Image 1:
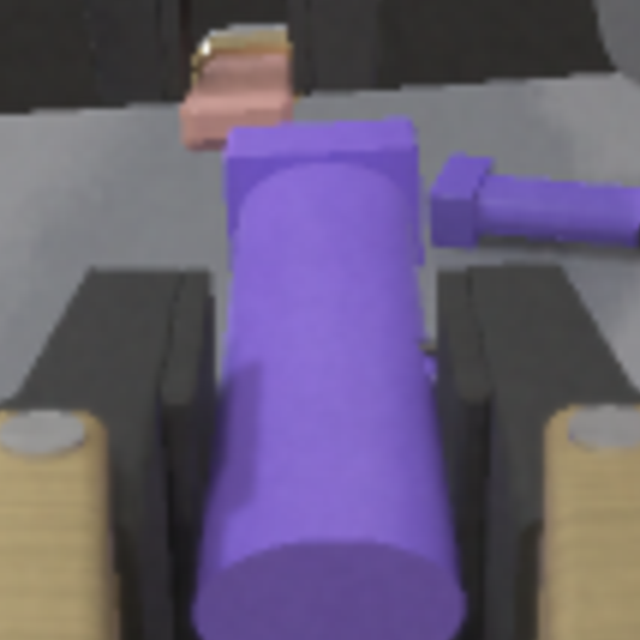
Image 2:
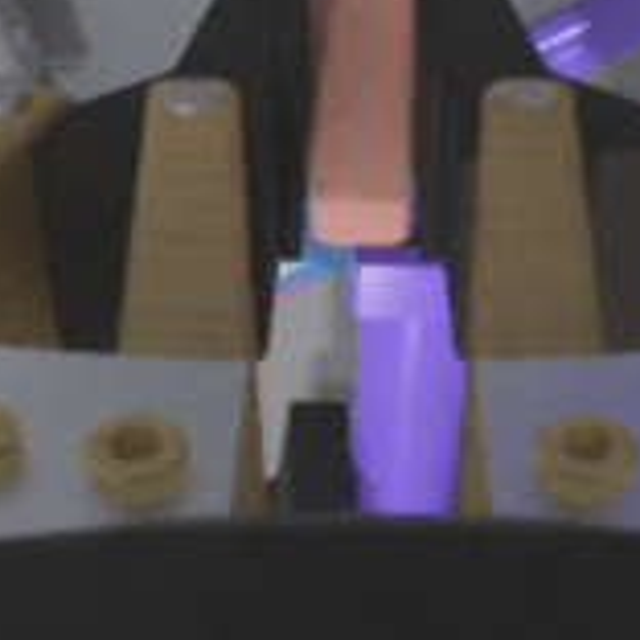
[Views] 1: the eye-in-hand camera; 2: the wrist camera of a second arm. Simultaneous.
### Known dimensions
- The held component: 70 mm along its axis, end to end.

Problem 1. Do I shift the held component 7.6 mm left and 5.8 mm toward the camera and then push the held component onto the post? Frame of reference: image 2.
No. Swing the held component's back end 2 degrees right and 12 degrees toward the camera, pivoting on its leading end. Then make that move, and push it straight on.

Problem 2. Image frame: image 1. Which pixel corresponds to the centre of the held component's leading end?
[324, 181]

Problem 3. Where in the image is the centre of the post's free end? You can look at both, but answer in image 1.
[237, 124]

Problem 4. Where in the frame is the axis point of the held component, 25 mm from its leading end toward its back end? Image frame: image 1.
[325, 289]

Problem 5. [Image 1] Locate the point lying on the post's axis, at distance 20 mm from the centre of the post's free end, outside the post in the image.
[231, 151]

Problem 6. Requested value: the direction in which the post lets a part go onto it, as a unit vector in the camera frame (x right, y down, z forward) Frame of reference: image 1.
[-0.05, -0.05, 1.00]

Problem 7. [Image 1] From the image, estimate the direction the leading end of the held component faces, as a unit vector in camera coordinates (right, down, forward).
[-0.02, -0.25, 0.97]

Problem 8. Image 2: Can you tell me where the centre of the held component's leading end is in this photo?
[428, 231]

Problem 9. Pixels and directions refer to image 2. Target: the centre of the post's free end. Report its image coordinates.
[361, 237]

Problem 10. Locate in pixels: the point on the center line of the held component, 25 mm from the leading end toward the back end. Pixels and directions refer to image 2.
[415, 369]

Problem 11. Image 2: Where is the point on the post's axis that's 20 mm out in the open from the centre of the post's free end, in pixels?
[361, 377]

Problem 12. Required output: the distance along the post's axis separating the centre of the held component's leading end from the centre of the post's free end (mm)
2.7

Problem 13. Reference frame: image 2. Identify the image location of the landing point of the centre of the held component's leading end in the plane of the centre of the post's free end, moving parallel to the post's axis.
[429, 211]

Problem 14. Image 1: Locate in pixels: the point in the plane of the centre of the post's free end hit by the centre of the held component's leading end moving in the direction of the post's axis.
[323, 177]
